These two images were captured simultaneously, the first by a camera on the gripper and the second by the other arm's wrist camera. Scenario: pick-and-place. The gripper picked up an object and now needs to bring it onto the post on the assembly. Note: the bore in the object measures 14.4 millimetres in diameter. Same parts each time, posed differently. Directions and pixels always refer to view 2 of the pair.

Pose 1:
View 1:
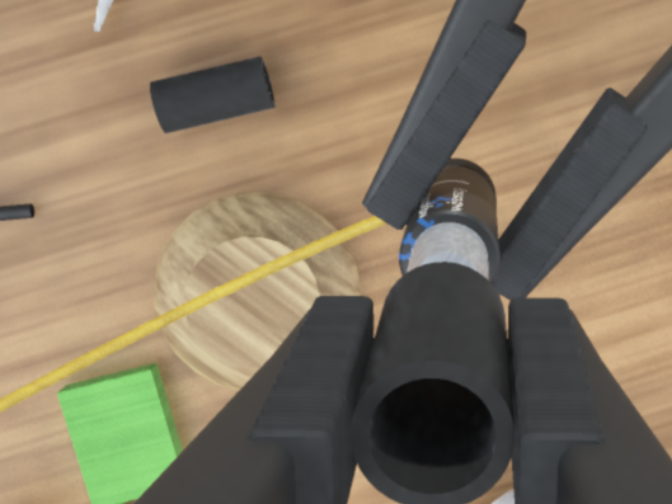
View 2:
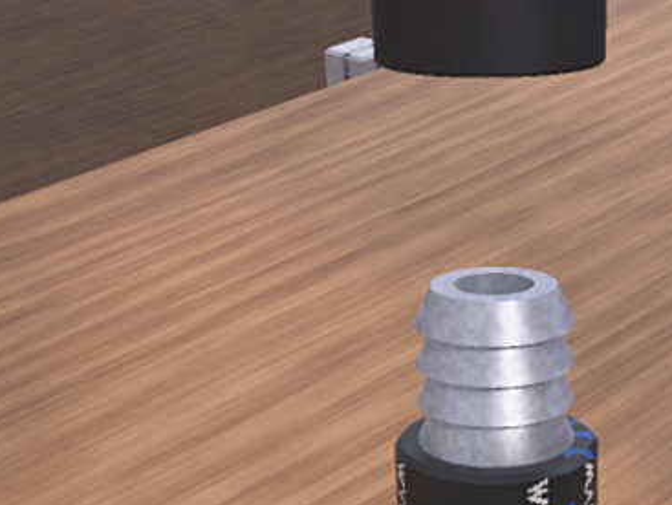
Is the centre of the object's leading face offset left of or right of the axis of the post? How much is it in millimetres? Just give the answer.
0 mm
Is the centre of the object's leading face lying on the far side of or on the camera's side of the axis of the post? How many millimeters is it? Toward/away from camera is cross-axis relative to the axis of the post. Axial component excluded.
0 mm
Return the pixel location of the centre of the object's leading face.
[490, 61]
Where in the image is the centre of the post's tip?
[493, 283]

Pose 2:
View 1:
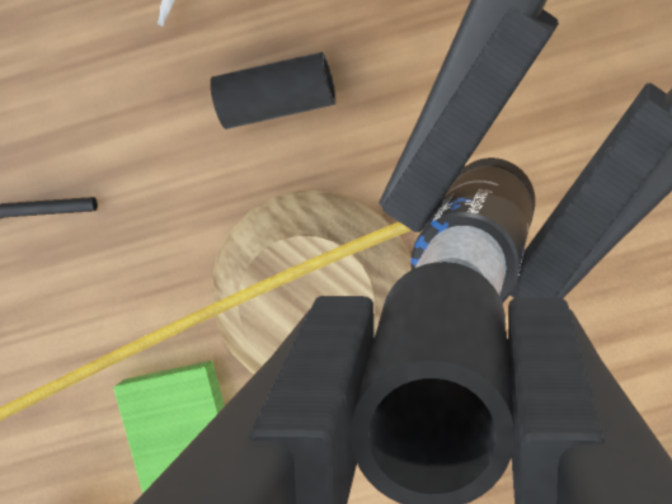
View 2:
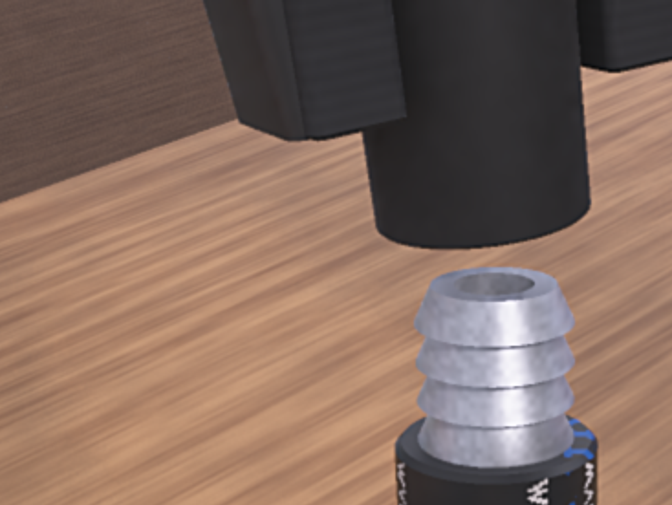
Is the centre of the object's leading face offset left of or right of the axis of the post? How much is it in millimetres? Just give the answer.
Left, 1 mm
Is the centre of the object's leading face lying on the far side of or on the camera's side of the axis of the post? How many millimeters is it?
Far side, 3 mm
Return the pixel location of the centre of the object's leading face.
[483, 216]
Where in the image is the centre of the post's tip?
[493, 283]

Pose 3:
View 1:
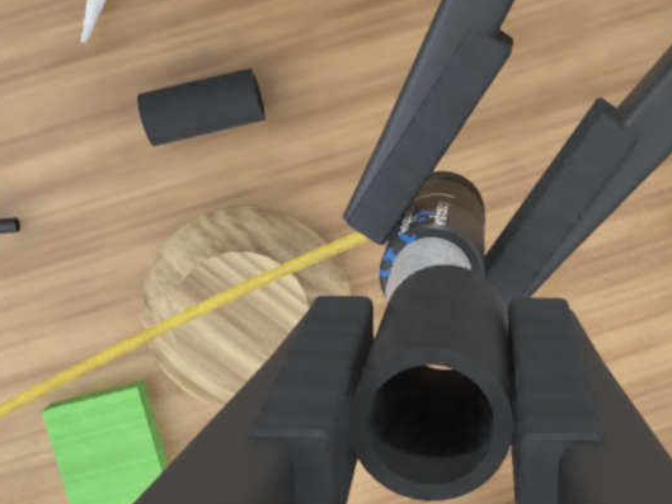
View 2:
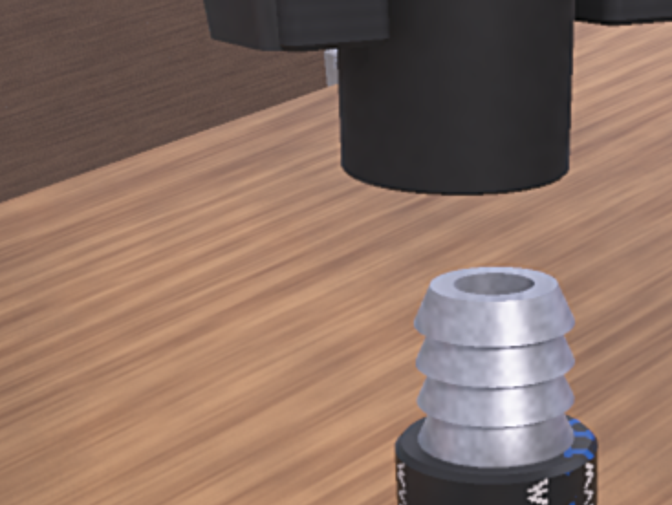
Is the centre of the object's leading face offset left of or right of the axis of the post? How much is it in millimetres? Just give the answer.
Left, 3 mm
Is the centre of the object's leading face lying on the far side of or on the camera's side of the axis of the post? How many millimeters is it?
Camera's side, 1 mm
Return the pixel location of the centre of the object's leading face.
[455, 168]
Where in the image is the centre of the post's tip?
[493, 283]
